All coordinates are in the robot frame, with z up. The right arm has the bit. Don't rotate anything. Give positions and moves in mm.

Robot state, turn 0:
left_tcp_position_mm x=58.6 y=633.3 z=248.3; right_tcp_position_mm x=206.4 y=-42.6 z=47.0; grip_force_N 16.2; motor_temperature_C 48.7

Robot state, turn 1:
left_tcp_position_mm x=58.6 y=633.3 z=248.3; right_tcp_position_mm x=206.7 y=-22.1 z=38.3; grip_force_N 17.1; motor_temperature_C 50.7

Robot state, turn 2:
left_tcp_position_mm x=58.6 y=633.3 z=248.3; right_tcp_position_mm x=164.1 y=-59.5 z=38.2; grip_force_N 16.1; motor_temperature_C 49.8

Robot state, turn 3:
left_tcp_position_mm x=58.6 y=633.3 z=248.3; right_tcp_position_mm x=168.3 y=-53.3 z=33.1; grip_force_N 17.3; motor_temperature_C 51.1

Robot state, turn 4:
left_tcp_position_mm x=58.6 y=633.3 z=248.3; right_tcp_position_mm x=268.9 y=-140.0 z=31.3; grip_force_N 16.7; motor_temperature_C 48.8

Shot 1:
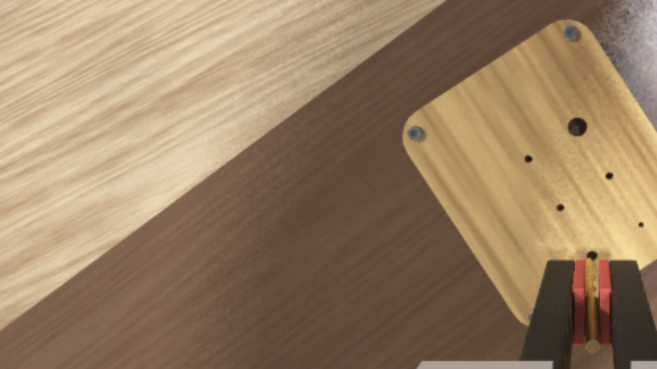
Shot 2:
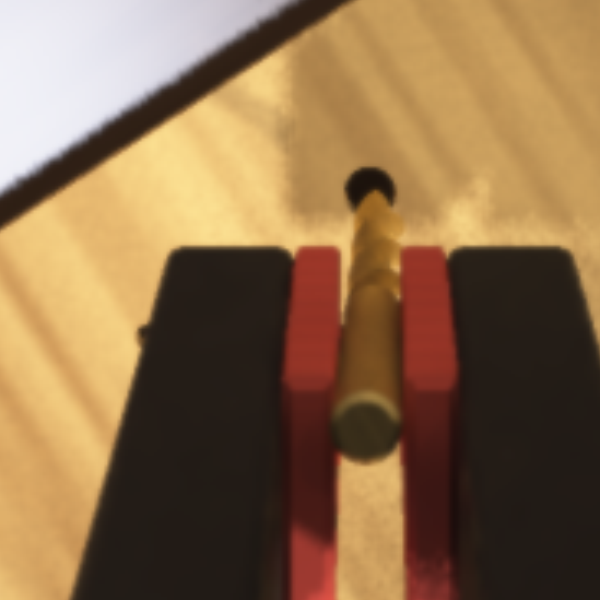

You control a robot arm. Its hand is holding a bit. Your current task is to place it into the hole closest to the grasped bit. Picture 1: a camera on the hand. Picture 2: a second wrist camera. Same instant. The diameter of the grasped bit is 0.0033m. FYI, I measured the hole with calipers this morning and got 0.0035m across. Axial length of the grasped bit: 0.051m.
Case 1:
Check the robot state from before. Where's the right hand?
x=268.9 y=-140.0 z=31.3
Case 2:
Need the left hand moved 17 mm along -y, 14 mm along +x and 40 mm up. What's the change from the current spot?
x=14.0 y=-17.0 z=40.0
